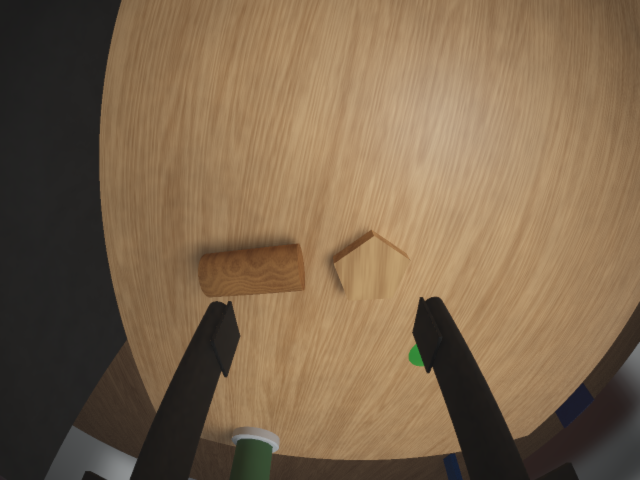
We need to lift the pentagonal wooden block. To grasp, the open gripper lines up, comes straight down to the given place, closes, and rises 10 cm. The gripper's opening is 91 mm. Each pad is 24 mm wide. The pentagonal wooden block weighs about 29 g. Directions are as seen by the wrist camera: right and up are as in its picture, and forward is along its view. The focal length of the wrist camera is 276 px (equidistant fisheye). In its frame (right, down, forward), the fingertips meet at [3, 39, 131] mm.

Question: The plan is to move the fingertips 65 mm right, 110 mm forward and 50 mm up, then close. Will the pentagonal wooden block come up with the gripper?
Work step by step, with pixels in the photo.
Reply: Open fingertips: [345, 228] and [441, 226]
Their height above the table: 5 mm
Way in: clear.
The fingers overlap it by 10 mm from their tips.
They only catch its edge, so the first finger pushes it aside.
Answer: No.

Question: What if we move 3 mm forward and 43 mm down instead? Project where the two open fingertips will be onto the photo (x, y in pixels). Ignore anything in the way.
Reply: [244, 388] and [406, 386]

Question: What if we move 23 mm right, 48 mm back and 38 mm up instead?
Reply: [256, 246] and [516, 240]

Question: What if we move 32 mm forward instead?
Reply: [251, 305] and [398, 302]

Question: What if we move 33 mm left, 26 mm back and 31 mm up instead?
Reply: [149, 260] and [361, 258]
